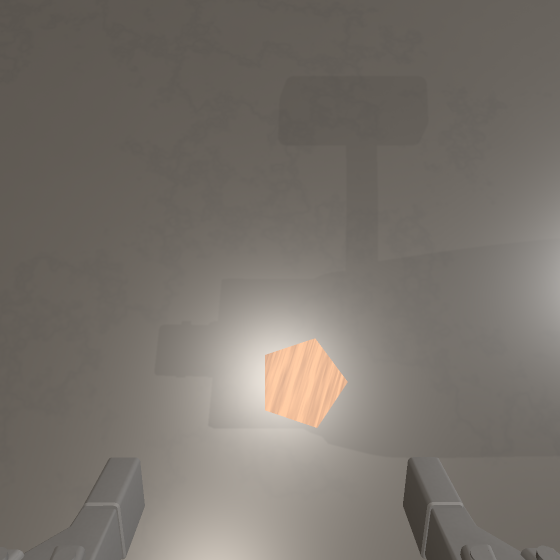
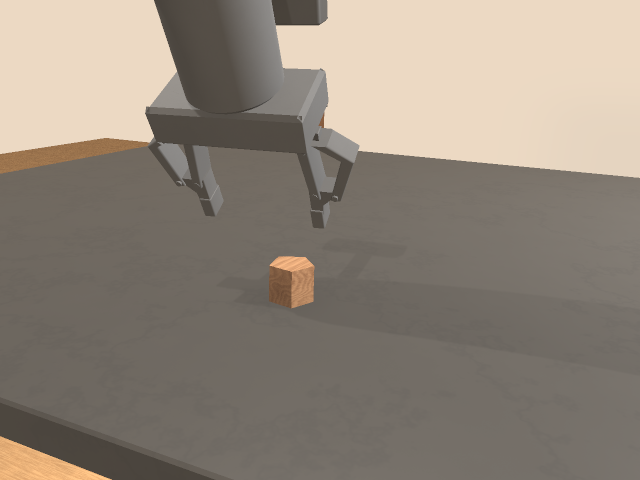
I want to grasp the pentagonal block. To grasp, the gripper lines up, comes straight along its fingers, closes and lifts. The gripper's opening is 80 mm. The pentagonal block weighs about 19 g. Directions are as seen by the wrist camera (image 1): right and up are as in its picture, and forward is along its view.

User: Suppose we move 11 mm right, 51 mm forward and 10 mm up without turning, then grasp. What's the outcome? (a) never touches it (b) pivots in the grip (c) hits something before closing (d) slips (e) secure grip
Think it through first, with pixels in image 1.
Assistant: Open fingertips: (208, 401) and (395, 401)
Their height above the table: 36 mm
Way in: clear.
The fingers overlap it by 1 mm from their tips.
They meet a corner or a slope.
That's too steep for friction to hold.
Answer: d

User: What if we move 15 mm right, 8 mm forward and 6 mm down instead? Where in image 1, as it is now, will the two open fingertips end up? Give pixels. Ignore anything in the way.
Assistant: (198, 489) and (444, 489)

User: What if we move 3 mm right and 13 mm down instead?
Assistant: (151, 526) and (413, 525)

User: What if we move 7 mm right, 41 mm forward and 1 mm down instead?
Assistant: (193, 435) and (391, 435)

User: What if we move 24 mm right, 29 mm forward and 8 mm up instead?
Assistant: (231, 423) and (444, 423)

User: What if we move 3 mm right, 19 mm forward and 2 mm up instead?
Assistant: (168, 452) and (397, 452)

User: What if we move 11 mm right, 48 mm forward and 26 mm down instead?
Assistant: (207, 488) and (397, 488)

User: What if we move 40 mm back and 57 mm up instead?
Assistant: (80, 302) and (461, 304)
